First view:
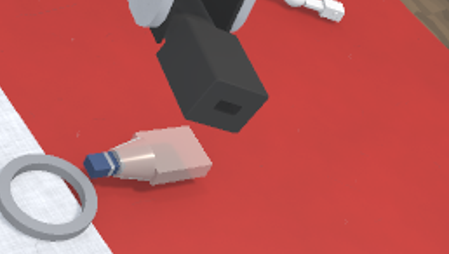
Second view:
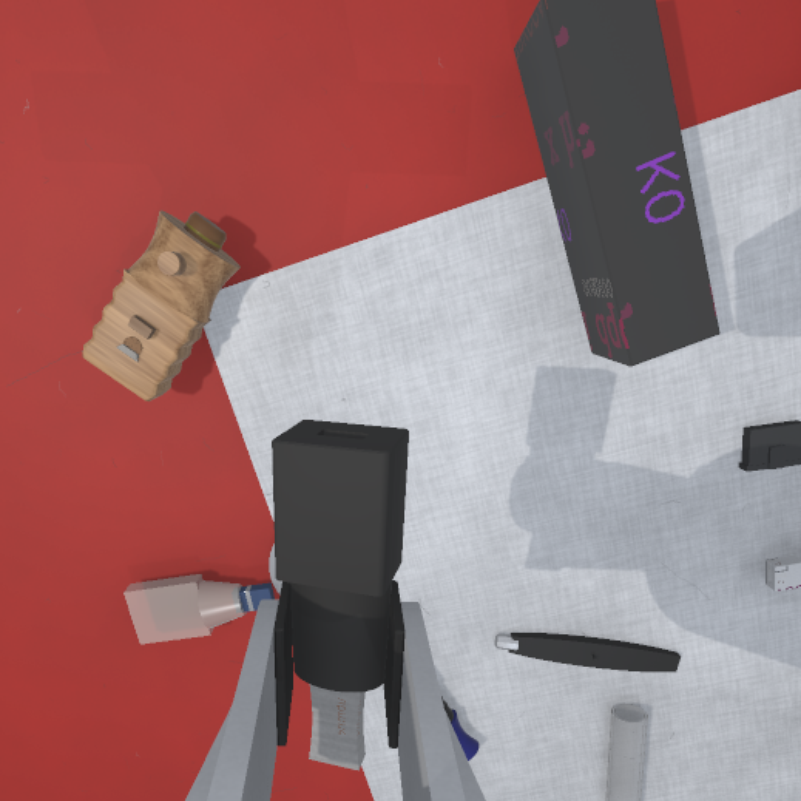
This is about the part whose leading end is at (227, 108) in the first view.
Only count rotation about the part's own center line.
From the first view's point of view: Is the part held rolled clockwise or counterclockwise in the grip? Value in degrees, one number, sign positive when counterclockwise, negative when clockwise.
-17

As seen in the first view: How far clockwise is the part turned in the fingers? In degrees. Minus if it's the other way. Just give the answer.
17

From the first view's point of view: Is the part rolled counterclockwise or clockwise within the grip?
clockwise
